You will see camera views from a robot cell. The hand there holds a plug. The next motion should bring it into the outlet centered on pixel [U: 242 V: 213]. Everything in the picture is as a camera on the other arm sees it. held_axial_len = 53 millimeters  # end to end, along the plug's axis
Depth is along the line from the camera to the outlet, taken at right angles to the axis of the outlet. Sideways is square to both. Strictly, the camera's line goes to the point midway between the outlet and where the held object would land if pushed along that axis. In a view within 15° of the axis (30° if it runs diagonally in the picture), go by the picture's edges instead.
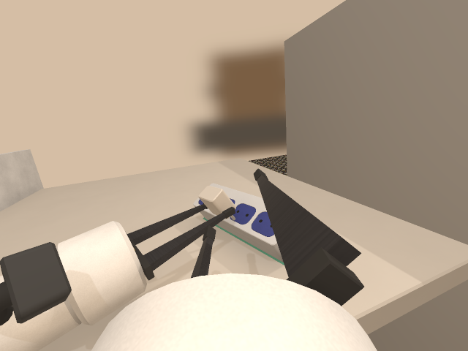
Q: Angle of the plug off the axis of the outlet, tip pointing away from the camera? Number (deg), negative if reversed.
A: -3
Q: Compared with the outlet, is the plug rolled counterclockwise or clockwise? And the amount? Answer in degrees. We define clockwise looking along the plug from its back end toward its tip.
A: Counterclockwise, 1°
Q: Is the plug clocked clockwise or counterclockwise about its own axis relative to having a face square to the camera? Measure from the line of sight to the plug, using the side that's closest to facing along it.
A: Counterclockwise
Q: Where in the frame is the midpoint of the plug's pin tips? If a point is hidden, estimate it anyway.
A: [230, 217]
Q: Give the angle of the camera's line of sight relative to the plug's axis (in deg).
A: 53°
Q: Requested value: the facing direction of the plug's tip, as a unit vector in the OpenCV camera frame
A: [0.51, 0.71, 0.48]
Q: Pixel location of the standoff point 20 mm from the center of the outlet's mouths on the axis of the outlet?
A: [235, 204]
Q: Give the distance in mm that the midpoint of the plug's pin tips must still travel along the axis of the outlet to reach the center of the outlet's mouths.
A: 2.0 mm
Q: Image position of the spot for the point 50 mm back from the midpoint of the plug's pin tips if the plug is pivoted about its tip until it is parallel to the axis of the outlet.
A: [212, 194]
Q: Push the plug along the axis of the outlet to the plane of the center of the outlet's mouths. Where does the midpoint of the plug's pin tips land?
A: [231, 218]
